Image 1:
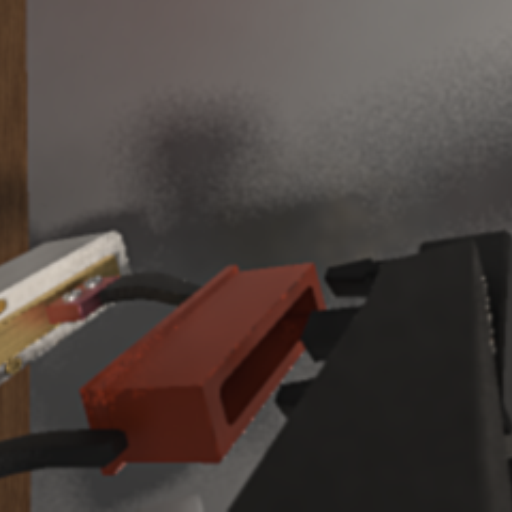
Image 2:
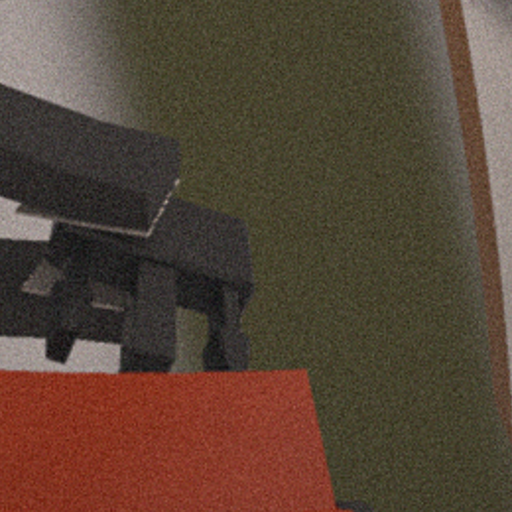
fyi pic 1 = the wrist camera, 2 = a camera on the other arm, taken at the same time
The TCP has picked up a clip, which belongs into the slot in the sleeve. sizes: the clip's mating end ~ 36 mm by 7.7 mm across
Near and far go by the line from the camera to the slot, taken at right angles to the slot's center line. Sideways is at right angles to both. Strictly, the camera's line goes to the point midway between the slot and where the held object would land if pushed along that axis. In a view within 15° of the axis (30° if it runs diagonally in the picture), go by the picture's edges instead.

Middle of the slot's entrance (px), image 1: (275, 346)
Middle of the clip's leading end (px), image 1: (311, 336)
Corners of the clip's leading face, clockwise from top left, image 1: (328, 265), (340, 286), (289, 423), (273, 401)
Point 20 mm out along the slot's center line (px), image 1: (346, 340)
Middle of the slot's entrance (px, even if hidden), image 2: (151, 410)
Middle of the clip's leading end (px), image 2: (146, 371)
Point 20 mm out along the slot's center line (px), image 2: (151, 327)
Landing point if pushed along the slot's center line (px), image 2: (146, 420)
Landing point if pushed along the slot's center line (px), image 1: (271, 339)

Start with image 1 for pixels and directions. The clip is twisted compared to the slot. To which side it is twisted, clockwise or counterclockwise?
Counterclockwise

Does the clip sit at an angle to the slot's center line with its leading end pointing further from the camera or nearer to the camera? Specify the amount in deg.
1.3° nearer

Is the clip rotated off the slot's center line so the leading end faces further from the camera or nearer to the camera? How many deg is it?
1.3° nearer

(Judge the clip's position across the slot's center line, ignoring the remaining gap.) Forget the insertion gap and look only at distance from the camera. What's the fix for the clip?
Move it away from the camera.

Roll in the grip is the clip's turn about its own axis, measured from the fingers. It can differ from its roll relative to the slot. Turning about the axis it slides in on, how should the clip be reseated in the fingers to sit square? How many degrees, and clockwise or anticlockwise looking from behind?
20.5 degrees clockwise

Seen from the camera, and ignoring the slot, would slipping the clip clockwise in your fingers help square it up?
Yes

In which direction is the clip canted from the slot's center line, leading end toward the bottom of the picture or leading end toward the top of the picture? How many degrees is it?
0.9° down

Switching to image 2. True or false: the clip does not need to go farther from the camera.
True

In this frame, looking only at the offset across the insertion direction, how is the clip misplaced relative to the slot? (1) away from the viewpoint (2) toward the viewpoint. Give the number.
1
